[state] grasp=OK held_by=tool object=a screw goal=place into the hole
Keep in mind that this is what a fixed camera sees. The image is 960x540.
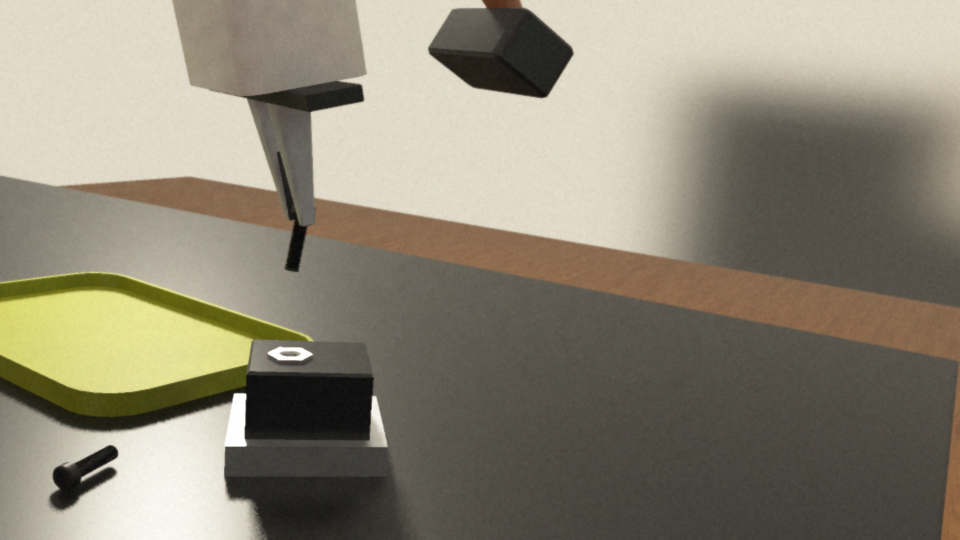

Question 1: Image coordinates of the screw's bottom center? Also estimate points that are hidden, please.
[291, 270]
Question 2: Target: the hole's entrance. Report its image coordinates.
[290, 353]
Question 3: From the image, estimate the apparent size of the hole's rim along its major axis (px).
18 px
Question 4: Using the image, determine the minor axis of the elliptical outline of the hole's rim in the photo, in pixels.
5 px
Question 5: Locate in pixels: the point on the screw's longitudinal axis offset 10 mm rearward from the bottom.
[296, 245]
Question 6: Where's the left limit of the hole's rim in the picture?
[281, 353]
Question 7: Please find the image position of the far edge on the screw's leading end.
[291, 271]
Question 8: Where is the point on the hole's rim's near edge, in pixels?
[290, 356]
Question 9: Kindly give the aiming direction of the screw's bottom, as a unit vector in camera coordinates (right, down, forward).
[-0.16, 0.97, -0.17]
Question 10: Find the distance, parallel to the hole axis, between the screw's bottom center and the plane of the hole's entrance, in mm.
34.1 mm
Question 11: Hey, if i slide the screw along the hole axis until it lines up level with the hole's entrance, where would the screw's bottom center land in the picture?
[287, 353]
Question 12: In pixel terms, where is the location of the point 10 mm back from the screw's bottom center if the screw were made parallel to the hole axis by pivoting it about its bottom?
[292, 245]
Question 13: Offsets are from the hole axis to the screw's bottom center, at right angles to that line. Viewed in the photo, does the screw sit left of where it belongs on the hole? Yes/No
Yes
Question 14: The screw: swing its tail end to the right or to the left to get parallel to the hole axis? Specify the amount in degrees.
left, 8°
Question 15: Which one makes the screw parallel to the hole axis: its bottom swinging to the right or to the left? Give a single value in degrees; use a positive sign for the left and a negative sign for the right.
-8
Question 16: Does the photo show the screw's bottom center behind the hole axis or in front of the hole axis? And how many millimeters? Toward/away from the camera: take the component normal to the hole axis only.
behind, 0.3 mm
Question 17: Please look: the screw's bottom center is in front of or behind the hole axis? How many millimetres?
behind, 0.3 mm
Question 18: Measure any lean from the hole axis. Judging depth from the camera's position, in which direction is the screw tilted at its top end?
Away from the camera's position
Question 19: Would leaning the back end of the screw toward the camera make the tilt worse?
No
